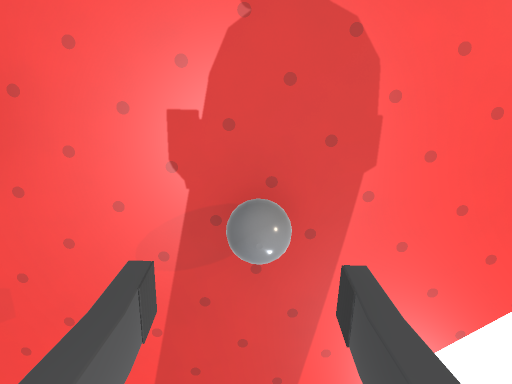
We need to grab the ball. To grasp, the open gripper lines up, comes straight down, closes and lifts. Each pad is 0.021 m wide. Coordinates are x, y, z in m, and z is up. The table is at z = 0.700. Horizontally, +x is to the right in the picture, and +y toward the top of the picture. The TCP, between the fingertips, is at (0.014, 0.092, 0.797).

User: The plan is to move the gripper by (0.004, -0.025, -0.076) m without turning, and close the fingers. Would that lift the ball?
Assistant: Yes
